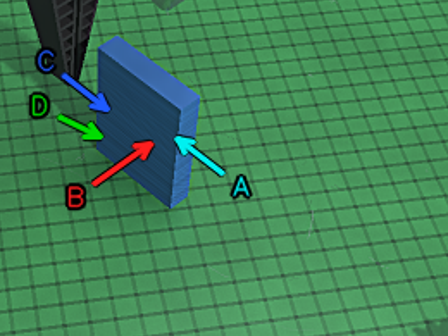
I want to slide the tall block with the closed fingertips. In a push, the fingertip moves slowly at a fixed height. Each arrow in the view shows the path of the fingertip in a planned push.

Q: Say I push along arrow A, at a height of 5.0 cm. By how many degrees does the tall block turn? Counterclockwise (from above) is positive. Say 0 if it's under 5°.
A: 0
